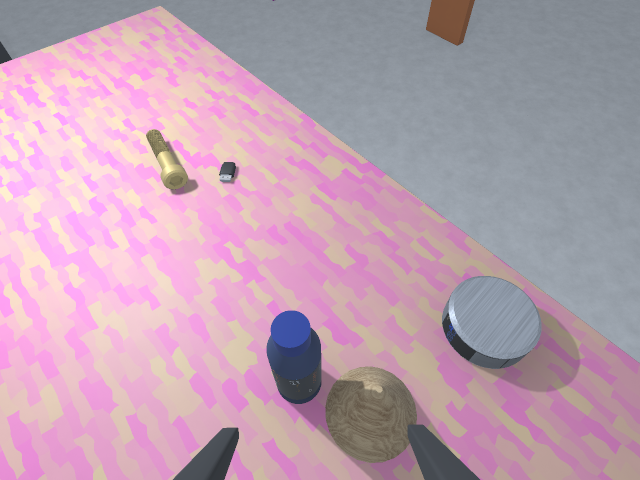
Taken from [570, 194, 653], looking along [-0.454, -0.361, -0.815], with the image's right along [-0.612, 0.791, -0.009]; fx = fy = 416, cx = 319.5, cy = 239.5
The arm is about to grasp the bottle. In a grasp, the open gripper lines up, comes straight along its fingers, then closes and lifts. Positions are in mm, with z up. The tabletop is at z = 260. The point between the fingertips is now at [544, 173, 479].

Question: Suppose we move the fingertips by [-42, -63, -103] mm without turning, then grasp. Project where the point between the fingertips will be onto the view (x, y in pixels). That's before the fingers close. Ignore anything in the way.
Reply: [288, 349]

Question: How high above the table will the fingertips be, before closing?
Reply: 116 mm

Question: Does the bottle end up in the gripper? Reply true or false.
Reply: false

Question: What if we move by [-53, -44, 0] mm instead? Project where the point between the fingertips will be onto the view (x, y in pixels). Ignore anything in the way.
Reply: [317, 278]

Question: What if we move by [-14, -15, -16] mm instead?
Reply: [316, 390]

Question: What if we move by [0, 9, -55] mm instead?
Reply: [339, 468]
